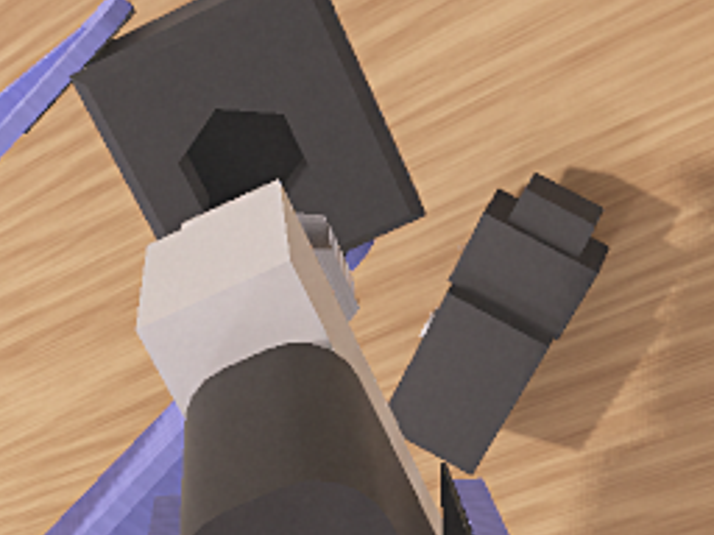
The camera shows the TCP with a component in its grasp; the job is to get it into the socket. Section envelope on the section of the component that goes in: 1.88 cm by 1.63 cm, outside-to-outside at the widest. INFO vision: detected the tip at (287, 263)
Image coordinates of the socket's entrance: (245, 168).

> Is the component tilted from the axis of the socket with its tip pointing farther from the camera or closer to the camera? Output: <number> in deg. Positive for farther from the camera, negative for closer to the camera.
+1
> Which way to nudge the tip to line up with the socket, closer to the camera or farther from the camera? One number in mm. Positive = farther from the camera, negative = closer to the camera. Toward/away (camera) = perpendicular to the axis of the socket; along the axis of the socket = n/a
-6.8
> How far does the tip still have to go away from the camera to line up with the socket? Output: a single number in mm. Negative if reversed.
-6.8
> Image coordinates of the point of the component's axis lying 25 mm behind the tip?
(295, 327)
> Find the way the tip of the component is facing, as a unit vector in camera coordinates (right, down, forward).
[-0.05, -0.39, 0.92]
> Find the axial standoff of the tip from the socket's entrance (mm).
27.4
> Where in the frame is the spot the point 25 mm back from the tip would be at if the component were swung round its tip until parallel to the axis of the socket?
(294, 329)
